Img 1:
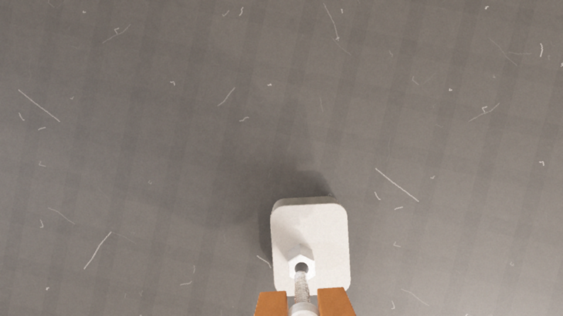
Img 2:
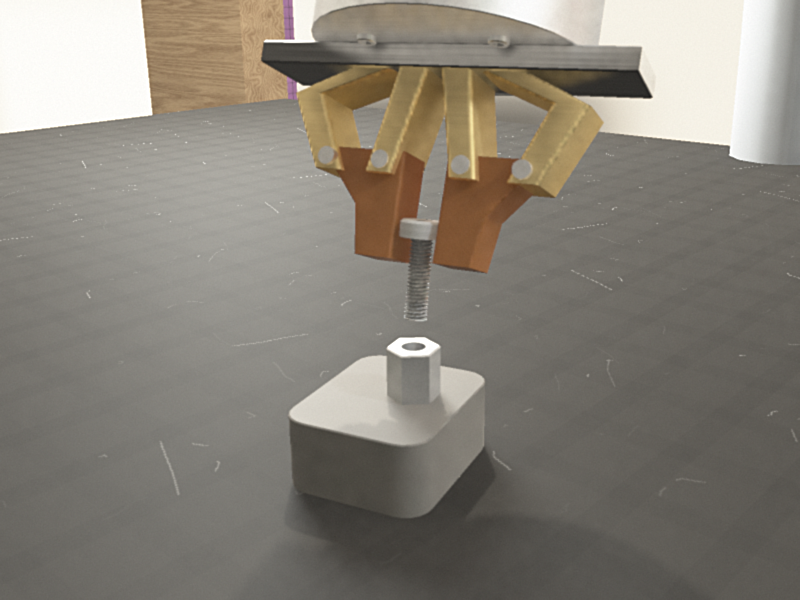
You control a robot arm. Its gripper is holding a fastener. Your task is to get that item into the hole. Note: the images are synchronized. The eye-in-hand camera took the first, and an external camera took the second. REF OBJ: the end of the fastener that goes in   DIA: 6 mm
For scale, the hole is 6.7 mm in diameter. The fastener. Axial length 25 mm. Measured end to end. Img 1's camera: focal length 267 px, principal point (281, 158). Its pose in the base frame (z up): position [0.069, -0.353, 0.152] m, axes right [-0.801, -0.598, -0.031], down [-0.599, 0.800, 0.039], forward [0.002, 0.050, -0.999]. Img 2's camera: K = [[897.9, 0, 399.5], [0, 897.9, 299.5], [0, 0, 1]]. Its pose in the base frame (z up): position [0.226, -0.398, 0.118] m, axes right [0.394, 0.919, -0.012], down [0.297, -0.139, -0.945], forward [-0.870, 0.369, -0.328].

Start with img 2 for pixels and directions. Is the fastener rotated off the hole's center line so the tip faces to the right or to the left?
left
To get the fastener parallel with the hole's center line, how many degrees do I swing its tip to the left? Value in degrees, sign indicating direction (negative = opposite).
-5
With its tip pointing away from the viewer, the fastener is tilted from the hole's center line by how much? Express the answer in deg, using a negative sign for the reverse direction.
-10
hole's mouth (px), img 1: (301, 268)
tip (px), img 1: (300, 276)
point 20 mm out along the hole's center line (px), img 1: (303, 292)
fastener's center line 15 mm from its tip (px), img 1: (302, 303)
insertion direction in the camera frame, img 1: [0.03, -0.04, 1.00]
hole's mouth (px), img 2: (413, 346)
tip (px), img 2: (415, 319)
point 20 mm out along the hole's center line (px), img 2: (412, 271)
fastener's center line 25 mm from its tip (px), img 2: (423, 220)
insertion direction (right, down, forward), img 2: [0.01, 0.94, 0.33]
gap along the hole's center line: 7.6 mm
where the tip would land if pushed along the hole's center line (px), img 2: (415, 347)
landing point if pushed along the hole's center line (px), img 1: (300, 268)
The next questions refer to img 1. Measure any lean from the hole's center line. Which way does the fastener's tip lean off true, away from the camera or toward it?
Toward
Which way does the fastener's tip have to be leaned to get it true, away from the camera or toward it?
Away
